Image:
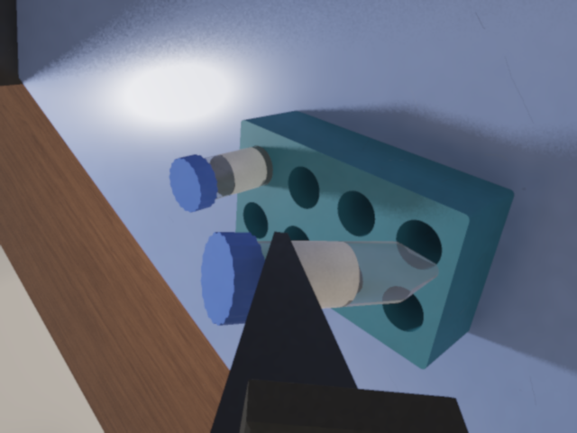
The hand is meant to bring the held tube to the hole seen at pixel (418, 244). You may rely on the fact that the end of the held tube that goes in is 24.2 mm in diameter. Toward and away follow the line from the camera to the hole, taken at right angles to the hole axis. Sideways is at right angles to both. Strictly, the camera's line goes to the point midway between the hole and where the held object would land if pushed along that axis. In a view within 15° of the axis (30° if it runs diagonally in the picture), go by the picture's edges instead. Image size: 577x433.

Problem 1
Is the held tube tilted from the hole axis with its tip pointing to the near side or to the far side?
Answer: Near side
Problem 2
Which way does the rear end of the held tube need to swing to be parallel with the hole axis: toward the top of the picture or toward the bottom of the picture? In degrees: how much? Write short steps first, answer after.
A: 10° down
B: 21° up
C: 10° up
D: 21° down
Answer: Tip at (433, 270)
50 mm back along its center line: (334, 274)
If it were straight, that would be at (358, 318)
The difference has a component of 50.7 px toward the top of the picture
At about 2.83 px/mm, that's 50.7 / 2.83 = 17.9 mm
Its rear end leans asin(17.9 / 50) = 21° that way, so its tip points toward the bottom of the picture
Answer: D
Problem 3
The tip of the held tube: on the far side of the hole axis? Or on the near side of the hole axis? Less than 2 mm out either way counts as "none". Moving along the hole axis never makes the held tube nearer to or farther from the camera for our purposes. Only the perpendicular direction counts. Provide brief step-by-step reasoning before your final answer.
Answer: Tip at (433, 270), hole at (418, 244)
Gap along the axis ≈ 19.1 mm
Pushed straight in, it lands at (455, 256)
Its miss has a component of 25.6 px to the near side
Scale that way ≈ 1.81 px/mm
Offset = 25.6 / 1.81 = 14.1 mm
Answer: Near side
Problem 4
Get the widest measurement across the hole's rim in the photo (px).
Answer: 53 px
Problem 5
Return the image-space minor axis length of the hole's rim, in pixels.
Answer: 42 px
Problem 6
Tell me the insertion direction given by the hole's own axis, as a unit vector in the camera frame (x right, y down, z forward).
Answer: [0.71, -0.26, 0.65]
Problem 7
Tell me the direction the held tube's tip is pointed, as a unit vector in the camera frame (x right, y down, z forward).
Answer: [0.87, 0.03, 0.48]
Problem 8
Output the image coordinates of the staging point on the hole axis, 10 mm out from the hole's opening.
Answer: (406, 251)
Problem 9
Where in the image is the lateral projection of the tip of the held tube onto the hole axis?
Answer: (394, 257)
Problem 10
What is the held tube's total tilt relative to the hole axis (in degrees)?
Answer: 21°
